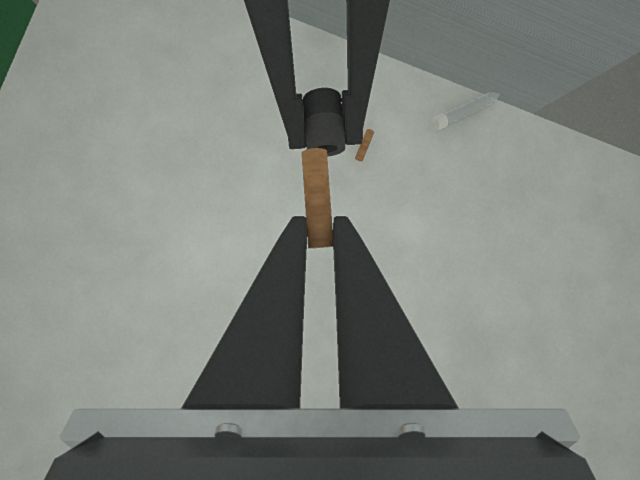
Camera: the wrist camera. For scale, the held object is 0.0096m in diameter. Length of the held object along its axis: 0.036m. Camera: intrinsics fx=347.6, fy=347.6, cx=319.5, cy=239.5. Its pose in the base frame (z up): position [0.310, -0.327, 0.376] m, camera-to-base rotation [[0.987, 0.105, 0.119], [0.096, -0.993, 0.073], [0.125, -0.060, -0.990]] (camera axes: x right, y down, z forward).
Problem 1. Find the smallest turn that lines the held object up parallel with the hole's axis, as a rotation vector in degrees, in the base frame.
[-4, -1, 0]
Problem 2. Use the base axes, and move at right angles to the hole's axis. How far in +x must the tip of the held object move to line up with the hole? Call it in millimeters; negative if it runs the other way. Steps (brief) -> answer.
Move right ≈ 4.9 mm, along [0.97, 0.17, 0.15]
Move away from the camera ≈ 20.6 mm, along [0.16, -0.04, -0.99]
x: 4.9 × 0.97 + 20.6 × 0.16 = 8.0 mm
Final answer: 8.0
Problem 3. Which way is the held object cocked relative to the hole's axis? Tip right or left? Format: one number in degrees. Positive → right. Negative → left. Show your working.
Tip at [314, 152]
30 mm back along its center line: [319, 231]
If it were straight, that would be at [320, 231]
The difference has a component of 0.6 px left
At about 2.72 px/mm, that's 0.6 / 2.72 = 0.2 mm
Its tail end leans asin(0.2 / 30) = 0° that way
Final answer: 0
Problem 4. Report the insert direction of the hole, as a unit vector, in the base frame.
[-0.17, 0.98, -0.07]
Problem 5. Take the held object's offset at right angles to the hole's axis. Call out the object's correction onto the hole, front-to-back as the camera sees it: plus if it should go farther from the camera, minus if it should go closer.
+20.6 mm
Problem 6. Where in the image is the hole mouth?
[326, 149]
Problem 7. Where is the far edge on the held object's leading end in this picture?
[314, 156]
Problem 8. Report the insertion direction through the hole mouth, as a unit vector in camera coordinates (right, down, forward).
[-0.08, -0.99, 0.12]
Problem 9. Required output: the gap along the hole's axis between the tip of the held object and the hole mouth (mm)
8.5
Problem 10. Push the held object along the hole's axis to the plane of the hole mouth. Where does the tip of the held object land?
[312, 130]
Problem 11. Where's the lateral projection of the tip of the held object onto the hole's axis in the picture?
[327, 168]
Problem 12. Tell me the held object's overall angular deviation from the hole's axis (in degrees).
4
